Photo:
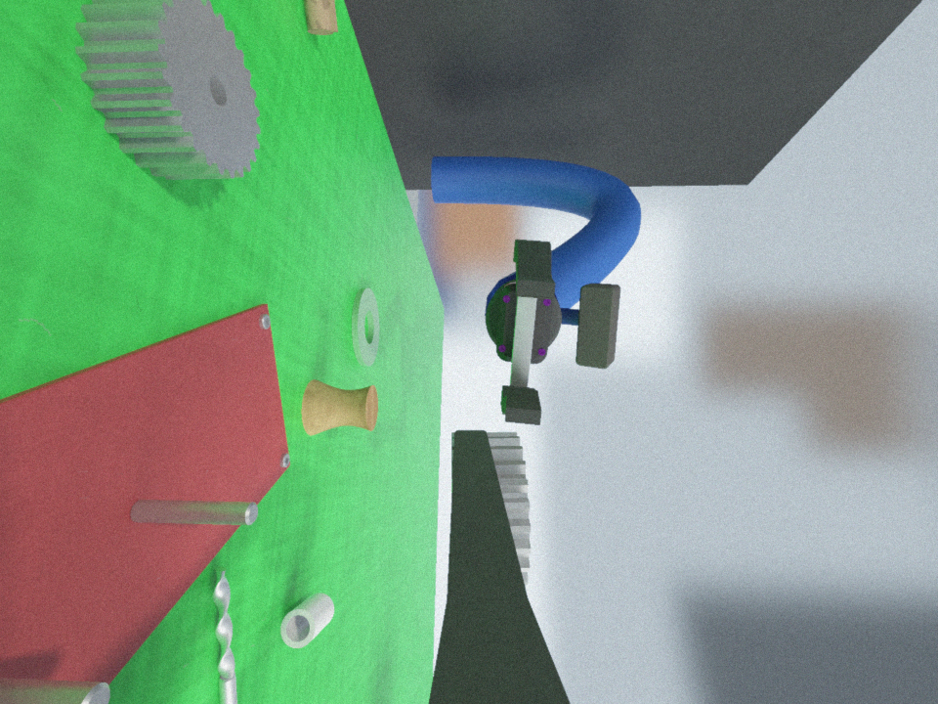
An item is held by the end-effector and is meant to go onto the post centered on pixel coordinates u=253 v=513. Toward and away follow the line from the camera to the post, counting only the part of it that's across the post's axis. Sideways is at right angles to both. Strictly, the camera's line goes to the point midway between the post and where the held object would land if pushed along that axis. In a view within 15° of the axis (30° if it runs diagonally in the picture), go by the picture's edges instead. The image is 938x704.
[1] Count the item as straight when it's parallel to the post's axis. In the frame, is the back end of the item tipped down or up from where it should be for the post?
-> up
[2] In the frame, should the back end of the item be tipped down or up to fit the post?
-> down
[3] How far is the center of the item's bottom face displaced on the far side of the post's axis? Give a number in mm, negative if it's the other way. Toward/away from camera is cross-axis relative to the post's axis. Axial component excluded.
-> 18
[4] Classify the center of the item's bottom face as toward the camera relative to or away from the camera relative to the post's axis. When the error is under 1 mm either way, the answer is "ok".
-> away
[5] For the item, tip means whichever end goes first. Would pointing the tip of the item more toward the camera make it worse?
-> Yes
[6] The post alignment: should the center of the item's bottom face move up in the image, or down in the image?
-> down
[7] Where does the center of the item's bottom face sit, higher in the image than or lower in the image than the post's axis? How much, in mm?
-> higher, 2 mm
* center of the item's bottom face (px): (451, 508)
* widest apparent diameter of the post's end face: 19 px
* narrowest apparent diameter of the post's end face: 8 px
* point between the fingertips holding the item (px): (468, 495)
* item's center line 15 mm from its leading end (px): (508, 507)
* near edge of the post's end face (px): (249, 513)
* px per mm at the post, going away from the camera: 2.2
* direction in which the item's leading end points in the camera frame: [-1.00, 0.00, -0.04]
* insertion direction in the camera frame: [-1.00, 0.00, 0.05]
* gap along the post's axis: 44 mm
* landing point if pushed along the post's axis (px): (288, 504)
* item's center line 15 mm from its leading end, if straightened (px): (508, 509)
